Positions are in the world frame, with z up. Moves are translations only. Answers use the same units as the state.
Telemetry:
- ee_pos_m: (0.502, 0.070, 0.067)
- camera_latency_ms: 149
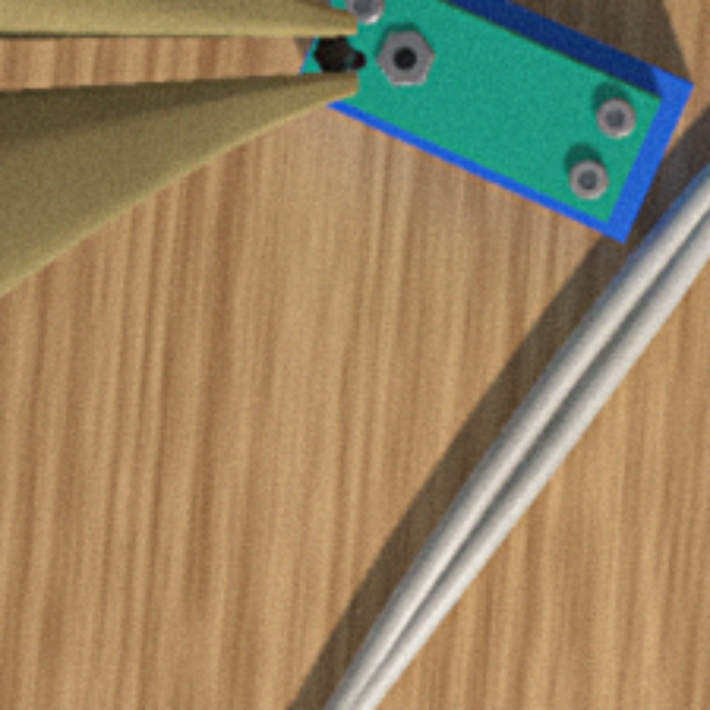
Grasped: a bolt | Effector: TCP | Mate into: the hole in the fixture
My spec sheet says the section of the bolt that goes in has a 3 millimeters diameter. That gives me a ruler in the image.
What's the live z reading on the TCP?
0.067 m
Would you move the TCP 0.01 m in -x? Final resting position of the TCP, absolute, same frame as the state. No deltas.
(0.492, 0.070, 0.067)
